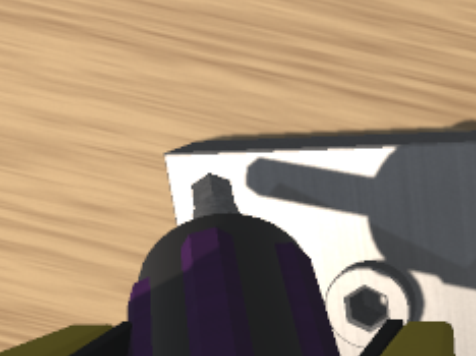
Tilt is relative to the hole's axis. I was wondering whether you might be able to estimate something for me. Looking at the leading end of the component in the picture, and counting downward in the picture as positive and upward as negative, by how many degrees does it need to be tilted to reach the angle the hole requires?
+12°
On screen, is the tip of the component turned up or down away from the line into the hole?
up
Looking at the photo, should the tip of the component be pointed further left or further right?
It should be pointed further right.
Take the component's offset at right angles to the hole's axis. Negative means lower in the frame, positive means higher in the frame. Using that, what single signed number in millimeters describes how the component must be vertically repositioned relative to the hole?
-22 mm
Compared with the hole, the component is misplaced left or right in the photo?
Left
